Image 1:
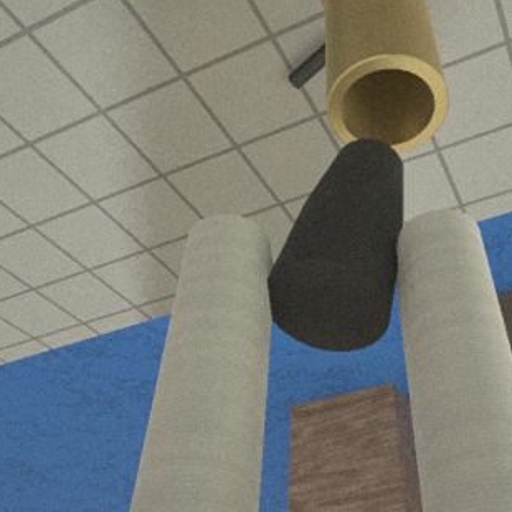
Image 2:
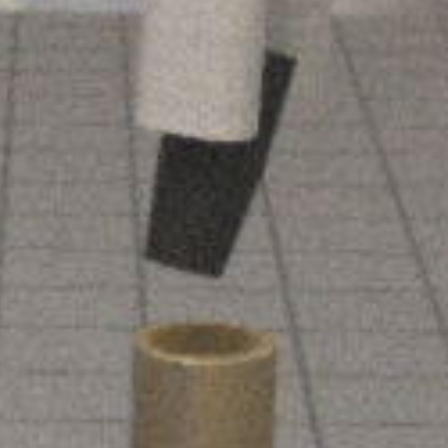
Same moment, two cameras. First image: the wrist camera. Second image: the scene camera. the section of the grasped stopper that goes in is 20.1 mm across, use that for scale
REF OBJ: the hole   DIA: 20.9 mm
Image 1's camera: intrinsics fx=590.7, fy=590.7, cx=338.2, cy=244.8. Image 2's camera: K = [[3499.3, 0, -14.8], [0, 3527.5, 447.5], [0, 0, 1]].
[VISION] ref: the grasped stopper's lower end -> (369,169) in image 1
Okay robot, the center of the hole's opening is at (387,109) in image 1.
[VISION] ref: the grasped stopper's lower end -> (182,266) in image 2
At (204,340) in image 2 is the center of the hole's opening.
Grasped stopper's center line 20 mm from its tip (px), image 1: (351,225)
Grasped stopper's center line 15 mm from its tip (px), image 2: (203,188)

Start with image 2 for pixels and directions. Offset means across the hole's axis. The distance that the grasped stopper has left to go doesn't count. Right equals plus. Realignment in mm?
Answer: 4 mm

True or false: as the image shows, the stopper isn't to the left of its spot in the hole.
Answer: False
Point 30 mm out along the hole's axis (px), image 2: (208,181)
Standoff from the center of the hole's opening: 12 mm

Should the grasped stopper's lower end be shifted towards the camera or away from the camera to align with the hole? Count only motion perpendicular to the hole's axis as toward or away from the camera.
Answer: Towards

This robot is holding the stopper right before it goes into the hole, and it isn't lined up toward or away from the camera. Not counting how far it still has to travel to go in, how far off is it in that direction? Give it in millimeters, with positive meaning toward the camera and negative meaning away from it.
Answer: -7 mm
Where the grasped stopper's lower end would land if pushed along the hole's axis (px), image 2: (181,329)

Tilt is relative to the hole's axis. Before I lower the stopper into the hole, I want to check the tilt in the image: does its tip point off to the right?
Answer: No

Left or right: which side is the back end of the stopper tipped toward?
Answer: Right
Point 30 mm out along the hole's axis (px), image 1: (399,207)
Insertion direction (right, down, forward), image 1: [-0.02, -0.76, 0.64]

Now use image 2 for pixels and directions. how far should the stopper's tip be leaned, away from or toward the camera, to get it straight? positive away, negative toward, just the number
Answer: +9°
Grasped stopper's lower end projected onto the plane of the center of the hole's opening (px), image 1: (366,133)
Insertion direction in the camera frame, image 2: [-0.01, 0.95, 0.31]

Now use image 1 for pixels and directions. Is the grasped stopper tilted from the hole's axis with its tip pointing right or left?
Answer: Right

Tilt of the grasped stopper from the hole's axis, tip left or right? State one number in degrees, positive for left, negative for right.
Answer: -12
